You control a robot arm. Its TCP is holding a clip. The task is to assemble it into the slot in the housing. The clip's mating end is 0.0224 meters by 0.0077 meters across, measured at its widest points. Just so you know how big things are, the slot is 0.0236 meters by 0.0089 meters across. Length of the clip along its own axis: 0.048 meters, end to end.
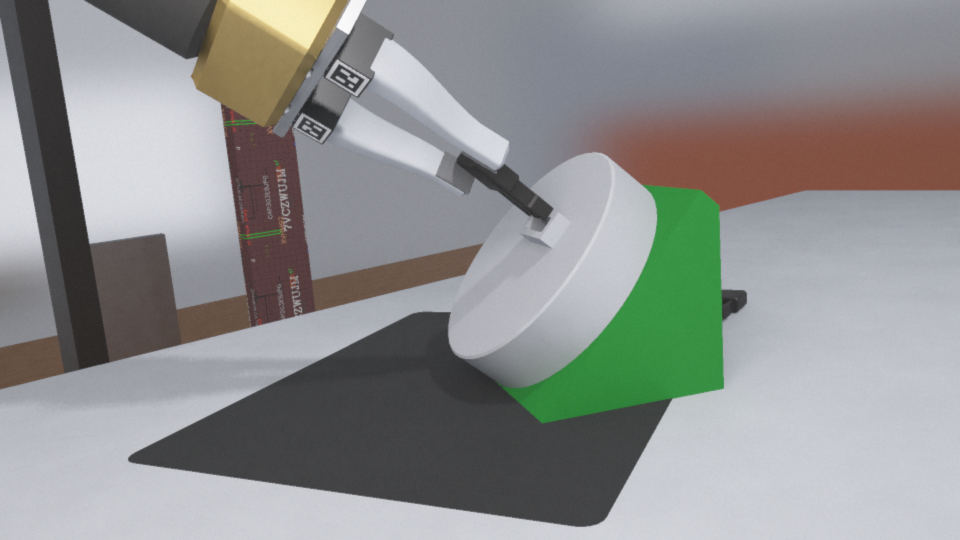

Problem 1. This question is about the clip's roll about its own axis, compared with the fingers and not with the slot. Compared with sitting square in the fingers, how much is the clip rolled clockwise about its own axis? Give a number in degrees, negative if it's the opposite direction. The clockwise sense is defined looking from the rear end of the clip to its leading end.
27

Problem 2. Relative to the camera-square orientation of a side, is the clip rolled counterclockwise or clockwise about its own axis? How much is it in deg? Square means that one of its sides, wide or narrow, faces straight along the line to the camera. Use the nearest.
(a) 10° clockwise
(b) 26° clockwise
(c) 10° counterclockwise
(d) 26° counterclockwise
c
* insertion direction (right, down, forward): [0.77, 0.55, 0.33]
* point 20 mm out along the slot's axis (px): (507, 199)
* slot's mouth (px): (537, 222)
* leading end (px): (540, 212)
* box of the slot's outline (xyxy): [524, 213, 551, 232]
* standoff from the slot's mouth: 1.8 mm
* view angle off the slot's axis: 70°

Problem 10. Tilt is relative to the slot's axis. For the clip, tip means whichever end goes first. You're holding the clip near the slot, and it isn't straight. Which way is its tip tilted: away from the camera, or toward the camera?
away

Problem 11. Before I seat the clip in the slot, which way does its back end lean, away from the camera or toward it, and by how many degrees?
Toward the camera, by 4 degrees.
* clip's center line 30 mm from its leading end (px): (496, 177)
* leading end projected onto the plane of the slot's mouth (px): (543, 214)
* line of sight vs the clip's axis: 66°
